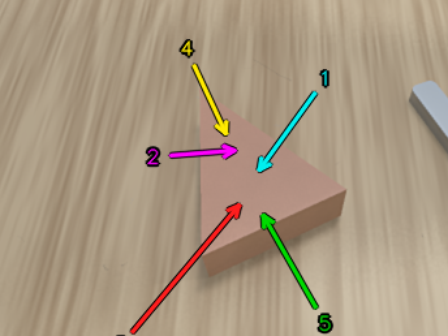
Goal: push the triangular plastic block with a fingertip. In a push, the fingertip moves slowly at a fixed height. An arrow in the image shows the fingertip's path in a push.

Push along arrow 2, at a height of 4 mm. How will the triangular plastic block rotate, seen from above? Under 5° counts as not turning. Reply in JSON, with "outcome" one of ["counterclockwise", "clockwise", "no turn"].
{"outcome": "clockwise"}
